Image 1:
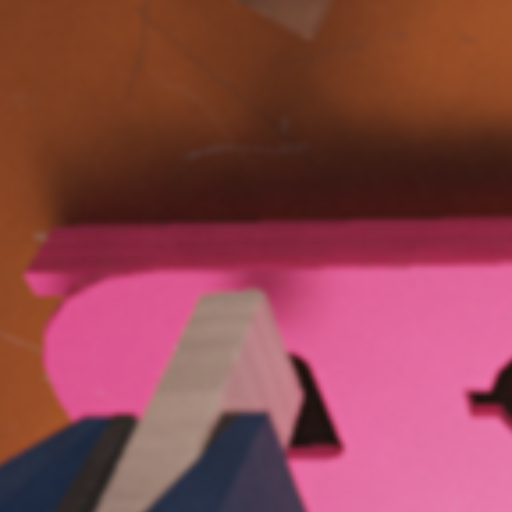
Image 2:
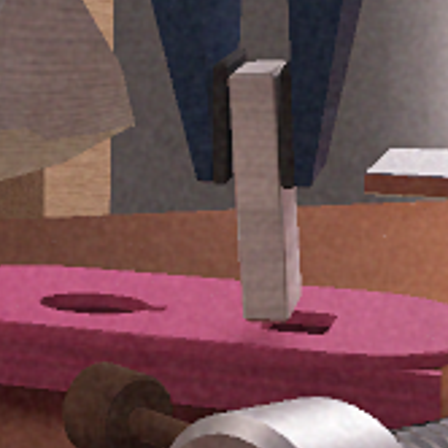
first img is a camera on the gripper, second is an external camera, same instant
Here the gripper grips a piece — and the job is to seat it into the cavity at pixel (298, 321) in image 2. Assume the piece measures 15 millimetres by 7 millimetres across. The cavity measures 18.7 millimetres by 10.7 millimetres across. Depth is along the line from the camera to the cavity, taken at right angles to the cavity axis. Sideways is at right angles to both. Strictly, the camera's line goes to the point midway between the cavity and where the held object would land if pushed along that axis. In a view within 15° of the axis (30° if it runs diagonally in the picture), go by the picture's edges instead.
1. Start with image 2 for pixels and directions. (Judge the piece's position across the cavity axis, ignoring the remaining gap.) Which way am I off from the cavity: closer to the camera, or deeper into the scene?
Closer to the camera.

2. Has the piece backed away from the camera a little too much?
No

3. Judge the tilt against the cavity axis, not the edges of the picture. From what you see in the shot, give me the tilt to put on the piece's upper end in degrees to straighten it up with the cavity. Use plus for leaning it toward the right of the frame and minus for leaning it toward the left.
4°

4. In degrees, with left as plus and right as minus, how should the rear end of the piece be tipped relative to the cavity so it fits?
-4°

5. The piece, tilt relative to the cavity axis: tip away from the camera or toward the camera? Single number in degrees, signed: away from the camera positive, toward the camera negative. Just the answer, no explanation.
5

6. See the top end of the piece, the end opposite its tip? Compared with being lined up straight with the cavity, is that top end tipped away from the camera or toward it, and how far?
Toward the camera, 5 degrees.

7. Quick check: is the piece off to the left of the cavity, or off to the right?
It's off to the left.

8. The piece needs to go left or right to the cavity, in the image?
Right
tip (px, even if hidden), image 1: [254, 345]
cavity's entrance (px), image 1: [284, 408]
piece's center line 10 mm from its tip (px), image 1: [231, 401]
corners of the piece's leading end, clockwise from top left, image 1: [207, 295], [260, 291], [297, 391], [248, 394]
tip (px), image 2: [273, 310]
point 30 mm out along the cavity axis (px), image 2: [303, 139]
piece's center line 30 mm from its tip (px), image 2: [261, 121]
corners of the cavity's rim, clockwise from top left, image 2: [274, 308], [338, 314], [325, 335], [256, 329]
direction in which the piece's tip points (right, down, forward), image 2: [0.08, 0.99, 0.10]
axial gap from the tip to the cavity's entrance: 4 mm
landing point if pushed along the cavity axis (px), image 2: [272, 336]
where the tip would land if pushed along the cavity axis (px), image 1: [263, 319]

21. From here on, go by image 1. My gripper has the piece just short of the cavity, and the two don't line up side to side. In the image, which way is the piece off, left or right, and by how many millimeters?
Left, 5 mm

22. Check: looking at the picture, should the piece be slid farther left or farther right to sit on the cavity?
Farther right
